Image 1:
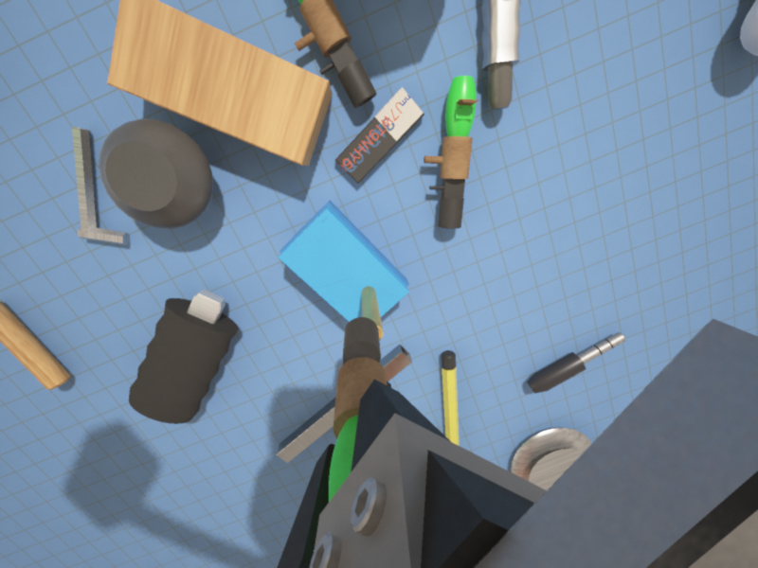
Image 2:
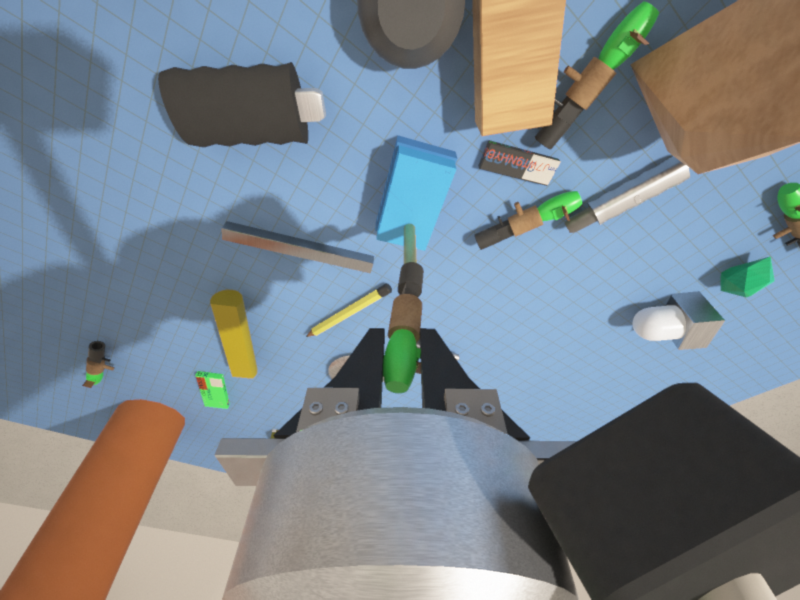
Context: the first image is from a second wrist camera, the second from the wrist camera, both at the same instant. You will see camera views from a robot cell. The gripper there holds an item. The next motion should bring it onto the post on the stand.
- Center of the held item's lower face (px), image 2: x=412, y=270
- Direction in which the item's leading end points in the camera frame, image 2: [0.11, -0.71, 0.70]

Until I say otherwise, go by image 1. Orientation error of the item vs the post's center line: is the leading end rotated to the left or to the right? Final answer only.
Right

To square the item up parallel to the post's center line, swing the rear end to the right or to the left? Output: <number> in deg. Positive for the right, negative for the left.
1.5
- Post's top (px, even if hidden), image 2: x=410, y=273

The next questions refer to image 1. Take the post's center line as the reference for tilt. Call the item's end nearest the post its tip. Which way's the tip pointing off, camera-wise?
Toward the camera.

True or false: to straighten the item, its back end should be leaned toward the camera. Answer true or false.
true
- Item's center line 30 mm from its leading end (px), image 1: x=362, y=390
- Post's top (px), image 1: x=373, y=334

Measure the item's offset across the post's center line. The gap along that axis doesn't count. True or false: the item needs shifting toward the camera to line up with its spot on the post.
False

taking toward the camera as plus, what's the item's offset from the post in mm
+4 mm
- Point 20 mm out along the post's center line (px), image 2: x=410, y=299
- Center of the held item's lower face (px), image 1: x=361, y=331

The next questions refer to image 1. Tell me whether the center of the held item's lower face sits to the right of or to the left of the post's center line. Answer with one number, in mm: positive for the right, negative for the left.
-4
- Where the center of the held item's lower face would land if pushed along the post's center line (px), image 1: x=361, y=325
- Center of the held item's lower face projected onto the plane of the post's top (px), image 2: x=412, y=265
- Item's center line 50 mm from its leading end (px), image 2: x=401, y=348
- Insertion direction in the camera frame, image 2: [0.01, -0.69, 0.73]
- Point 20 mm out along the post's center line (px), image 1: x=377, y=363

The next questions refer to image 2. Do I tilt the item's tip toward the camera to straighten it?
No.

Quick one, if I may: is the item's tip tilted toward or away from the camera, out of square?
Toward
